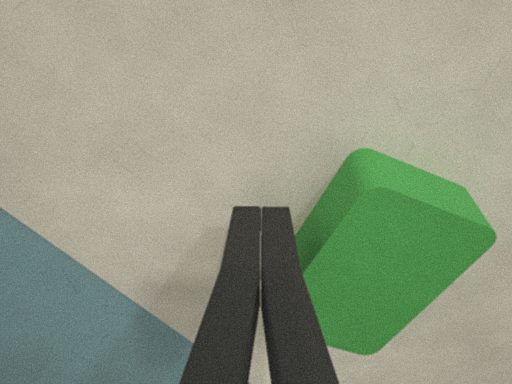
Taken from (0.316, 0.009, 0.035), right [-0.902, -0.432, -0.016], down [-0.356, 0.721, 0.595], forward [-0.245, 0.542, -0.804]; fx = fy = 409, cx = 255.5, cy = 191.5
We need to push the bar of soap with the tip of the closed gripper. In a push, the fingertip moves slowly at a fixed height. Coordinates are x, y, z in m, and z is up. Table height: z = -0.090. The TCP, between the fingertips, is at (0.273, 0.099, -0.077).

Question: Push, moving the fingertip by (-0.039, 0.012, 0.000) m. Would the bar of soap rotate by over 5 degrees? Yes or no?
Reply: Yes

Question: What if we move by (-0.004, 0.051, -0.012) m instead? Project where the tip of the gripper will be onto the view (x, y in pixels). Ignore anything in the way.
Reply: (221, 287)
